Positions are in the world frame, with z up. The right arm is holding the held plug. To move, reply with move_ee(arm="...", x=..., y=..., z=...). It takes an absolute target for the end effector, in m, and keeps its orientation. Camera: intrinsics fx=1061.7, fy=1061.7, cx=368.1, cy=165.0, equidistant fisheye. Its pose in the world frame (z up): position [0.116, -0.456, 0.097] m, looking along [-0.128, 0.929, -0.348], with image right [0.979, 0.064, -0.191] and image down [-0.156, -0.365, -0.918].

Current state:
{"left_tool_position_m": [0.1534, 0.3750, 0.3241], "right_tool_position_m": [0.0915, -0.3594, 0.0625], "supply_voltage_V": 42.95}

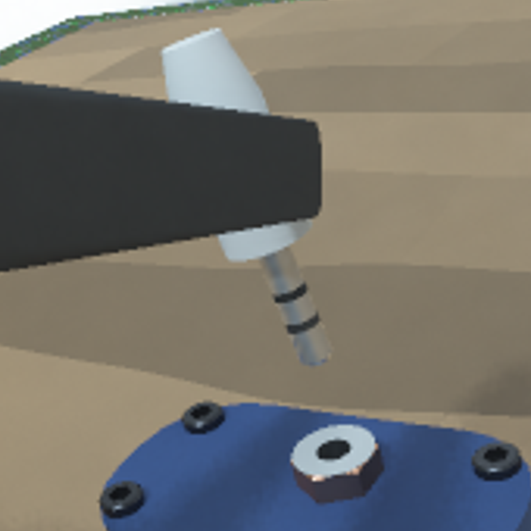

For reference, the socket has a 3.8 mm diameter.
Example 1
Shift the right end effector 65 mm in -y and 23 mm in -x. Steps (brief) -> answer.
Now at [0.0915, -0.3594, 0.0625]
Move by [-0.0230, -0.0650, 0.0000]
x: 0.0915 - 0.0230 = 0.0685
y: -0.3594 - 0.0650 = -0.4244
z: 0.0625 + 0.0000 = 0.0625
Answer: move_ee(arm="right", x=0.0685, y=-0.4244, z=0.0625)
